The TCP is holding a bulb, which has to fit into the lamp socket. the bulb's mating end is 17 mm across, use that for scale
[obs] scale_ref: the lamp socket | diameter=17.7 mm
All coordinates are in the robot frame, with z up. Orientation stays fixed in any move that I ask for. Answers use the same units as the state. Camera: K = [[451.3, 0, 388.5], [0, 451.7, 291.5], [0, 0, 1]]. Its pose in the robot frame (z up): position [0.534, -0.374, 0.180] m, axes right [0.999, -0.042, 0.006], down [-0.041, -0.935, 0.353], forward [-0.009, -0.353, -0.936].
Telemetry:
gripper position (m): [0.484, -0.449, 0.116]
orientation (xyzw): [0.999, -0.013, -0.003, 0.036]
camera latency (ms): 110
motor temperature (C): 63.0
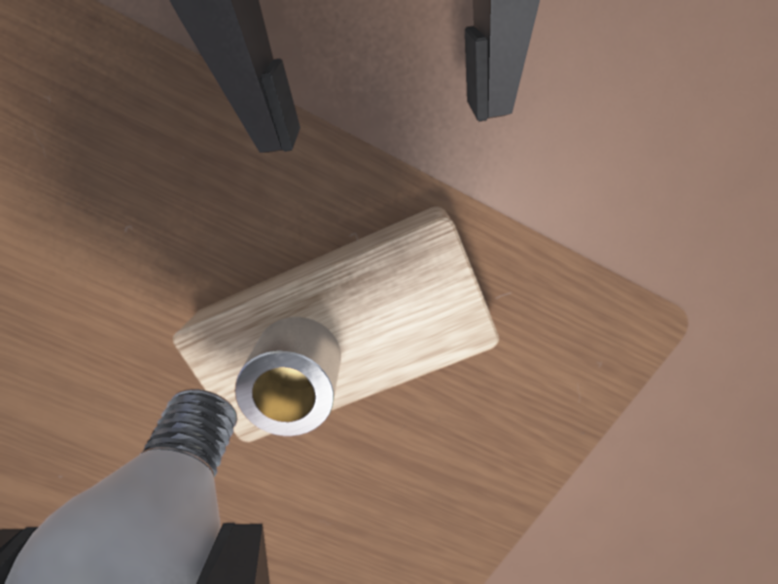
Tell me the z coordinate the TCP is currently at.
0.116 m
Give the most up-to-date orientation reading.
[0.999, -0.013, -0.003, 0.036]
